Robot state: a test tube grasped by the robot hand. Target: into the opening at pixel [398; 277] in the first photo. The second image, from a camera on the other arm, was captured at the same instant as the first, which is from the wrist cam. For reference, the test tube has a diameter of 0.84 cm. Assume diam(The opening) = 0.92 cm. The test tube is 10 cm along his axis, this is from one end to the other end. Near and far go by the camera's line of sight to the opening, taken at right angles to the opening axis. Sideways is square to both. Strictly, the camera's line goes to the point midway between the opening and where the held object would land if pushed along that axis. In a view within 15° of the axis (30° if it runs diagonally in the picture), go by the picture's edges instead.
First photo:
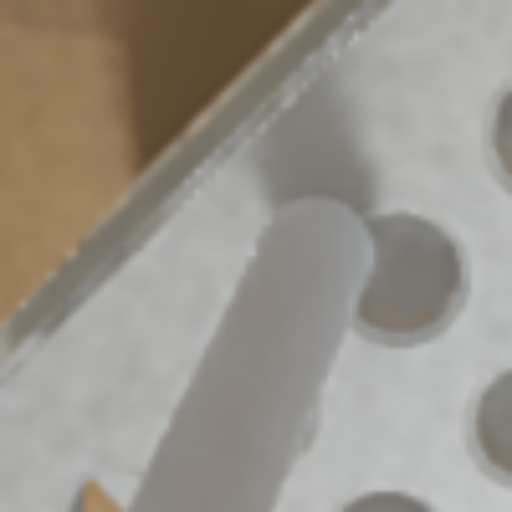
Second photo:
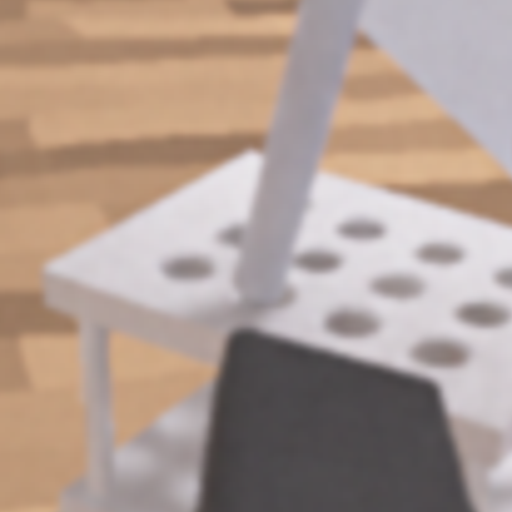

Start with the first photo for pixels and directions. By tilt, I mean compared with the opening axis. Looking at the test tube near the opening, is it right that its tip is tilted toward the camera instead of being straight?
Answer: Yes

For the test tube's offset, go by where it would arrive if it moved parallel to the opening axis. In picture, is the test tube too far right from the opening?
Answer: No
